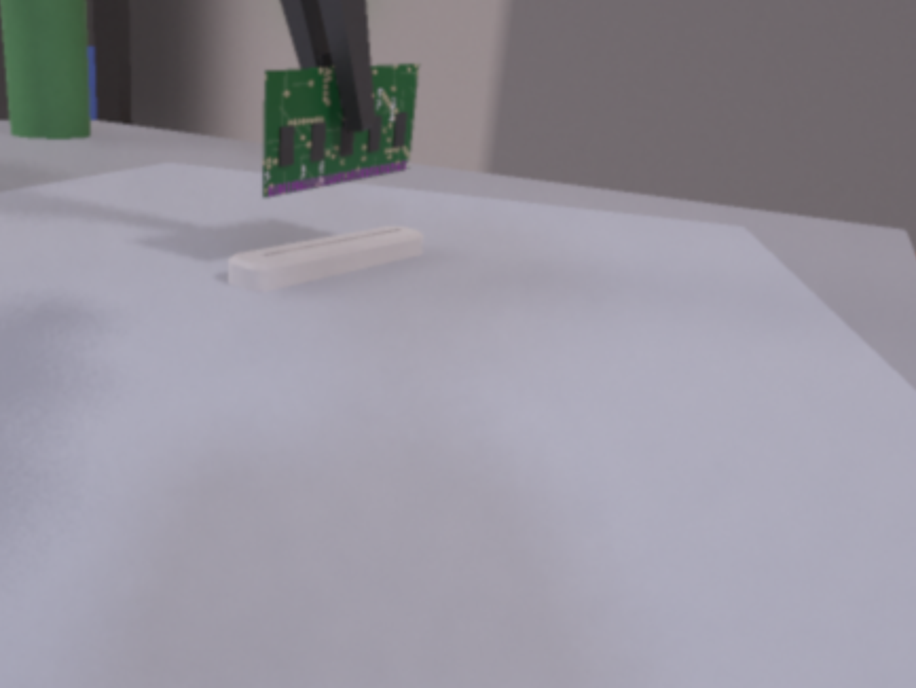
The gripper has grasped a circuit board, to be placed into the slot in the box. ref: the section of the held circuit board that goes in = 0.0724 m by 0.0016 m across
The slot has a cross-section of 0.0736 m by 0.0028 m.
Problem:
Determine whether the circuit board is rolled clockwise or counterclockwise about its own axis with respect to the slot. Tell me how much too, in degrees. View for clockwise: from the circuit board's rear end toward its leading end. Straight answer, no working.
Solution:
2° clockwise
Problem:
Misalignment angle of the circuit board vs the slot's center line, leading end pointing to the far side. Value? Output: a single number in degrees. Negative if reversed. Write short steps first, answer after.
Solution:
If it were straight, the circuit board would be seen about 81° from end-on
It's seen about 76° from end-on
Its rear end leans 81 - 76 = 5° to the near side, so its leading end points to the far side
Answer: 5
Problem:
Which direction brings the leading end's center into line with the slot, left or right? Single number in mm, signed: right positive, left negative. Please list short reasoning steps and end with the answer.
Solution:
Leading end at (342, 182), slot at (338, 240)
Gap along the axis ≈ 21.5 mm
Pushed straight in, it lands at (338, 241)
Its miss has a component of 0.5 px left
Scale that way ≈ 2.73 px/mm
Offset = 0.5 / 2.73 = 0.2 mm
Answer: 0.2
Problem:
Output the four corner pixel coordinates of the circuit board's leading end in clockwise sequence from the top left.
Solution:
(265, 196), (403, 169), (406, 170), (268, 198)
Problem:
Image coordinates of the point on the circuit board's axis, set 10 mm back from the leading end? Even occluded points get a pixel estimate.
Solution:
(343, 154)
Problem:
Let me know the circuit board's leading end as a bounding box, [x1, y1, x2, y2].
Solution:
[265, 169, 406, 198]
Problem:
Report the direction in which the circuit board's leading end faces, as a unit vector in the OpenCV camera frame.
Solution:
[-0.04, 0.92, 0.38]
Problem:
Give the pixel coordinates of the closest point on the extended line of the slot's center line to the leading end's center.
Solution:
(342, 182)
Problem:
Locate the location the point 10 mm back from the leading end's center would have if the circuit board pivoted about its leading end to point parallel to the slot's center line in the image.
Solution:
(344, 154)
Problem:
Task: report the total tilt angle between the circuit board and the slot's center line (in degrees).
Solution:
6
